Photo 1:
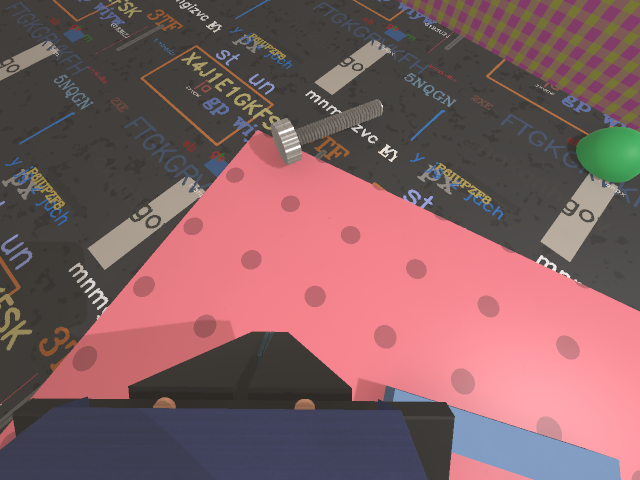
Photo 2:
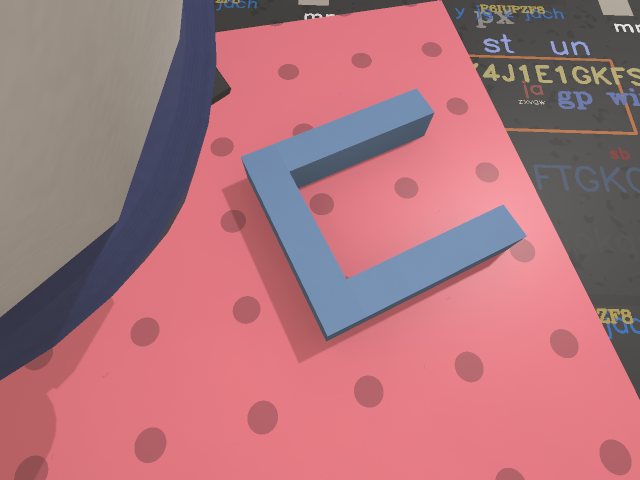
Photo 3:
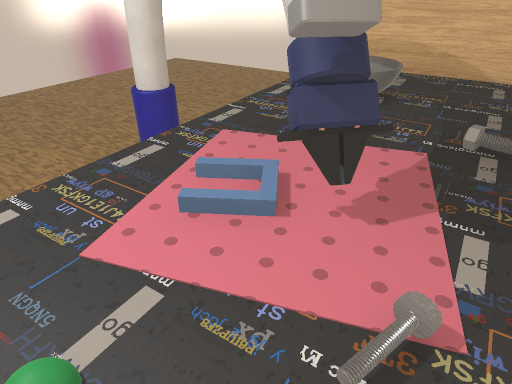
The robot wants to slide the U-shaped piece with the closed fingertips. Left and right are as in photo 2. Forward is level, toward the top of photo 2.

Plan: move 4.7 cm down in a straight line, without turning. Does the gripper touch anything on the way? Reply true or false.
true
